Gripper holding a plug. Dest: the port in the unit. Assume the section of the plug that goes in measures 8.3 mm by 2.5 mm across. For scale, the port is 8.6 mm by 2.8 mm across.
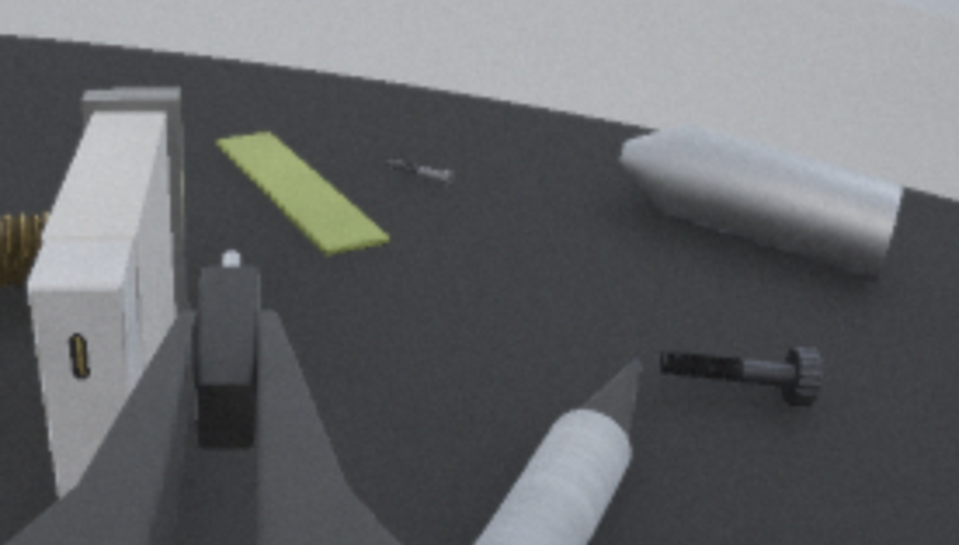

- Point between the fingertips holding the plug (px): (228, 326)
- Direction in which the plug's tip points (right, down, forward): [0.00, -0.54, 0.84]
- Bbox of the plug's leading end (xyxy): [223, 250, 241, 300]
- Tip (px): (232, 276)
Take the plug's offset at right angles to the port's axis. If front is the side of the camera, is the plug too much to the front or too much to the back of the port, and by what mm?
Too much to the front, 19.2 mm.
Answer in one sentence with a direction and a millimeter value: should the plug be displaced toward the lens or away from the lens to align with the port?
It should be displaced 19.2 mm away from the lens.
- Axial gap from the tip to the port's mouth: 1.2 mm
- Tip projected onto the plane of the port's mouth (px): (232, 272)
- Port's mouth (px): (79, 357)
